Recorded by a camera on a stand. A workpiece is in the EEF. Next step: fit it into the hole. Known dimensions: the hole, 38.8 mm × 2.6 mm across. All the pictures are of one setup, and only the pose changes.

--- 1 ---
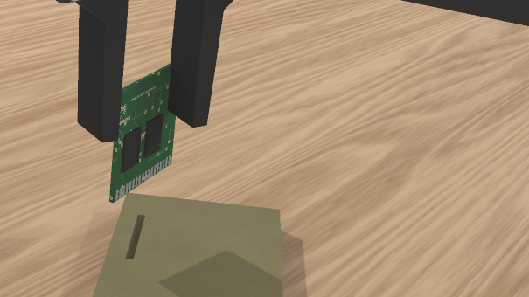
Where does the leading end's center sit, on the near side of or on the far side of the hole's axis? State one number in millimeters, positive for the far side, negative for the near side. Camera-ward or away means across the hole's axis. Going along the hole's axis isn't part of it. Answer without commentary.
2.9
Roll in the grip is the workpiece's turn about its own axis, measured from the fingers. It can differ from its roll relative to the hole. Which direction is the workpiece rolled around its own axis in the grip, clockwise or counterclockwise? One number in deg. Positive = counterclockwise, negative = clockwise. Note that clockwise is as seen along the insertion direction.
29.1
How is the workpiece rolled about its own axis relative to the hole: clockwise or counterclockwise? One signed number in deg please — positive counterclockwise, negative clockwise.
-24.6

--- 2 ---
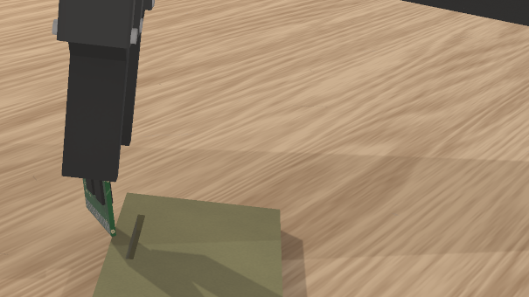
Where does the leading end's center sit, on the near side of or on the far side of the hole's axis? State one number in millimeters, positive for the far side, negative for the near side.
1.7
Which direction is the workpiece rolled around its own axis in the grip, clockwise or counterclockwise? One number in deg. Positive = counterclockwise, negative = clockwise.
21.3
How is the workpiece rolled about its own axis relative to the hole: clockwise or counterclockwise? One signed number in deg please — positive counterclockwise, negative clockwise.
20.9

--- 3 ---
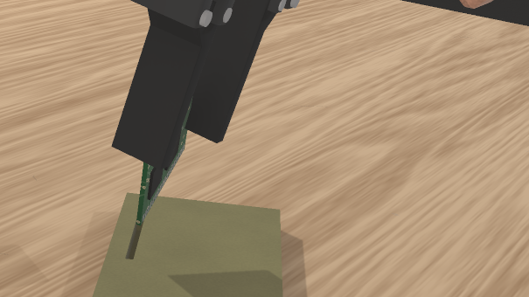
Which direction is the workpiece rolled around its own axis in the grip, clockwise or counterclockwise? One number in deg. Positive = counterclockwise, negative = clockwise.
9.2
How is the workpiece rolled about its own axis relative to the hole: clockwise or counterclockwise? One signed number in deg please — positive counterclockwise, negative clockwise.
-15.1

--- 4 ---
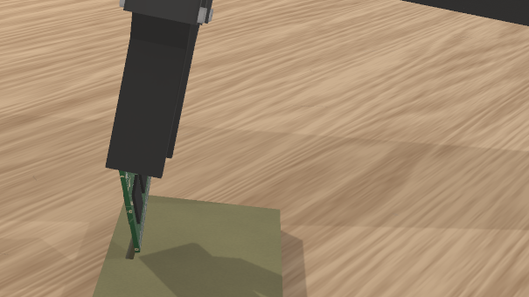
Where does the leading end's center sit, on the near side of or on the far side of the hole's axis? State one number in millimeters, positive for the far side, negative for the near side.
1.2
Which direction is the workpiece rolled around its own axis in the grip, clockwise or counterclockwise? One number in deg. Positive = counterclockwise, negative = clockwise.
-5.4
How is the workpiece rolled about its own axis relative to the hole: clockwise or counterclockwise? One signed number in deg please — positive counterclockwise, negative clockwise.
-0.9

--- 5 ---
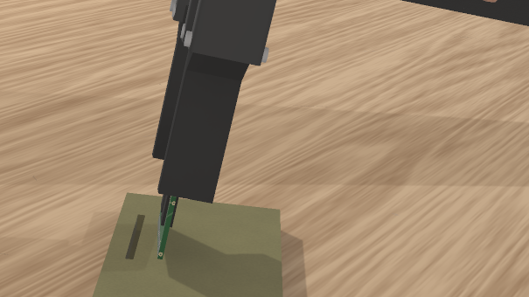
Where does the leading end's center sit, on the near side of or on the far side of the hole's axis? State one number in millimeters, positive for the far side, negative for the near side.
-6.6
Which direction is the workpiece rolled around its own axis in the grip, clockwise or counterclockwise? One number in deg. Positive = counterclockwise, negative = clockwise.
-2.6
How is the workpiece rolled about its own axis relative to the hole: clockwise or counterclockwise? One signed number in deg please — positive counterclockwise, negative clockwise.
4.3

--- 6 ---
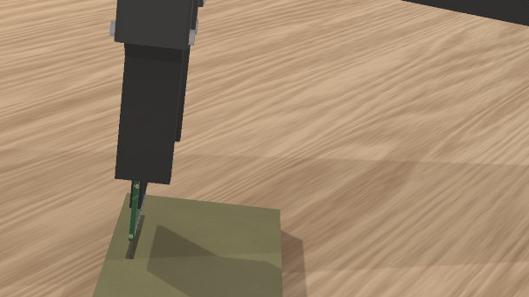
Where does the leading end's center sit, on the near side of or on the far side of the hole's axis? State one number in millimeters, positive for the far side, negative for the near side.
0.0
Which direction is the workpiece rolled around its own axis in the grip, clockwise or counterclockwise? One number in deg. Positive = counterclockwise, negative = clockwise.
0.0
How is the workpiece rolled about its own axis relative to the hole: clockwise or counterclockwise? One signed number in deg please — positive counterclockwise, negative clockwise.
0.0

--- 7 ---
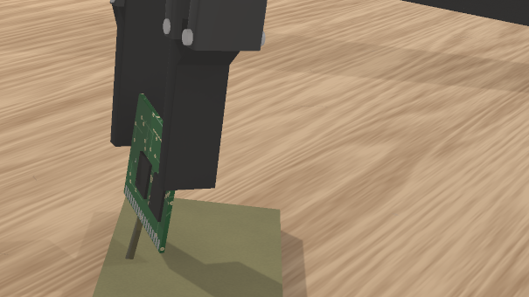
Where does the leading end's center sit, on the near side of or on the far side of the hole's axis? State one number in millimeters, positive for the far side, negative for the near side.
-2.3
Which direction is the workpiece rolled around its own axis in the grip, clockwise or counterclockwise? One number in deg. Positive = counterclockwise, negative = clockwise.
0.0
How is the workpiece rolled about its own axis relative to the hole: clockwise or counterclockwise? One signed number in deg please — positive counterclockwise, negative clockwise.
25.6

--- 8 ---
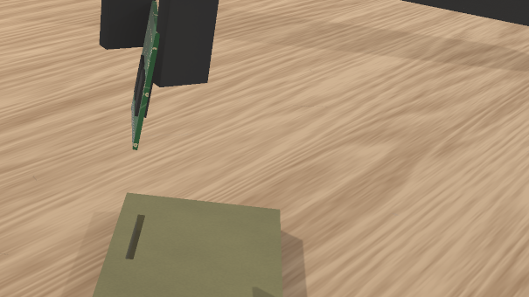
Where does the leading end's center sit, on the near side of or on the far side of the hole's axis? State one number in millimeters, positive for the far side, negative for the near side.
-0.2
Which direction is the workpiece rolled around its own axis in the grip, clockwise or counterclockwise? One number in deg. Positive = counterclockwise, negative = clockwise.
-26.3
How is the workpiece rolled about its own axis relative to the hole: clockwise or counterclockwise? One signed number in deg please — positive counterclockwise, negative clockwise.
7.5
